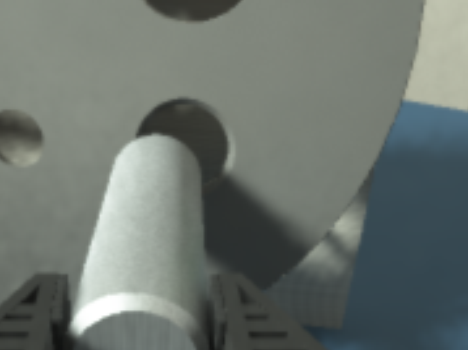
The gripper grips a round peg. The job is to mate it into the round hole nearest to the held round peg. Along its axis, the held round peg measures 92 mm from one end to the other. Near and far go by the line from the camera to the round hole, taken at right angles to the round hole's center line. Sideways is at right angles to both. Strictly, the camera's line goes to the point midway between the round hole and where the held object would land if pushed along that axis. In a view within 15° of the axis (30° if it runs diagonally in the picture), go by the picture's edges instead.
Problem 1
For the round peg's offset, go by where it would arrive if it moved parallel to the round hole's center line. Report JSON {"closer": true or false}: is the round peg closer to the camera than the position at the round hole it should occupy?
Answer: {"closer": false}
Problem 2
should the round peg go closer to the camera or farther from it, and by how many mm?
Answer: closer to the camera, 8.2 mm
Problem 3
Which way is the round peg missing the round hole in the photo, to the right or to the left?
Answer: It's missing it to the left.
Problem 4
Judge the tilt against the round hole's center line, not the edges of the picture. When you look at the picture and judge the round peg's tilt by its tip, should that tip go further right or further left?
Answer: The tip should go further right.
